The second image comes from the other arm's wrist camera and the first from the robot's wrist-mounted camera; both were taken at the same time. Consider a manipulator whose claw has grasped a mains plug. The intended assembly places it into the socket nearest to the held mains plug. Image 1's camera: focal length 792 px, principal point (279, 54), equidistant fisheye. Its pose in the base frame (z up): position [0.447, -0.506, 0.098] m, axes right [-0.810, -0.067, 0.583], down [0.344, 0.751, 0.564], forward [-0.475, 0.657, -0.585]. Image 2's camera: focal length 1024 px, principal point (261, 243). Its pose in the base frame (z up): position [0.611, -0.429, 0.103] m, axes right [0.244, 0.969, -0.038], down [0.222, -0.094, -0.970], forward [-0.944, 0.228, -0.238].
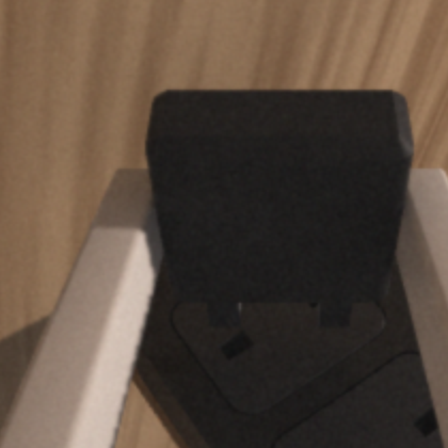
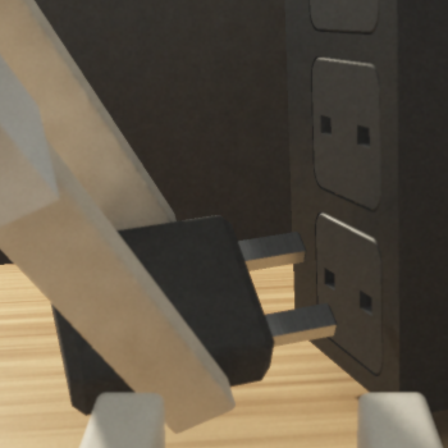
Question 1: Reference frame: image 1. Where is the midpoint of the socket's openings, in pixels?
(278, 319)
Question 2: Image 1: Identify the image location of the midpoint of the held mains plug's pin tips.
(279, 320)
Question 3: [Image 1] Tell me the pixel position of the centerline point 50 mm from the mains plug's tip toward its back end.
(279, 157)
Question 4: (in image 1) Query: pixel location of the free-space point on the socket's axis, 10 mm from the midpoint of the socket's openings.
(278, 297)
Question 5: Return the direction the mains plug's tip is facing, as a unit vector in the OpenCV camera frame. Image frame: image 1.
[0.00, 0.76, 0.64]
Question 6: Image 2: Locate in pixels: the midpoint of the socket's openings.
(346, 290)
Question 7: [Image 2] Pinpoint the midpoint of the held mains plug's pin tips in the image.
(317, 281)
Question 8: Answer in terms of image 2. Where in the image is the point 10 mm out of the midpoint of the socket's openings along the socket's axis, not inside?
(307, 295)
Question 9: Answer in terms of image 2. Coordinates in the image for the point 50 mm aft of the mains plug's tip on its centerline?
(102, 319)
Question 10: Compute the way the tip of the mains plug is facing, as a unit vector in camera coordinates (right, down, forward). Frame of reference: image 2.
[0.95, -0.16, 0.25]
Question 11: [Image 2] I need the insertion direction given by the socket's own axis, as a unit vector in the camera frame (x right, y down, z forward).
[0.95, -0.11, 0.30]
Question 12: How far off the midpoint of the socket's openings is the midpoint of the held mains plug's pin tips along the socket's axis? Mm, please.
8.5 mm
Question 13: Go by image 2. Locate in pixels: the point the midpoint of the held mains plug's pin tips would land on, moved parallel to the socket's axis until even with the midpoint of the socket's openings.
(350, 277)
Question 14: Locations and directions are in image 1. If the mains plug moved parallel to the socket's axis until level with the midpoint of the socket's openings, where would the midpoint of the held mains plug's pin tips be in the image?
(279, 338)
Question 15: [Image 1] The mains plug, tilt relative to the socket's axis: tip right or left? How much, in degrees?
0 deg
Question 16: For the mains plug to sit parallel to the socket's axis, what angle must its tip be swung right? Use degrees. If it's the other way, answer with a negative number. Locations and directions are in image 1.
0
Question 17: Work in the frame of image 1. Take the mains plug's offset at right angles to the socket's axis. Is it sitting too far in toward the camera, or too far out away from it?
Too far in toward the camera
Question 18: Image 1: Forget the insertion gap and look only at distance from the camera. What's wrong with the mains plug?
Too close to the camera.
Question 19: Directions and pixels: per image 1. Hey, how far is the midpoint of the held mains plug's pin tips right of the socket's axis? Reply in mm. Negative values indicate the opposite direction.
0.3
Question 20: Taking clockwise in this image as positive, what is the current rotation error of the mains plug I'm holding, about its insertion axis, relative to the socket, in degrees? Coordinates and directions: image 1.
+36°
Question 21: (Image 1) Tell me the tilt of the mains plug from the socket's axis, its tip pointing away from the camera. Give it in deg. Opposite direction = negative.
-4
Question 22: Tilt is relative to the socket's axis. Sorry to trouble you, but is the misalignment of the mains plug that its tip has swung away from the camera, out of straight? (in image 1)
No
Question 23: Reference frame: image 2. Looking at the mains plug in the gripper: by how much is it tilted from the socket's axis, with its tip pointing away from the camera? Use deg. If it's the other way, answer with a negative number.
-3
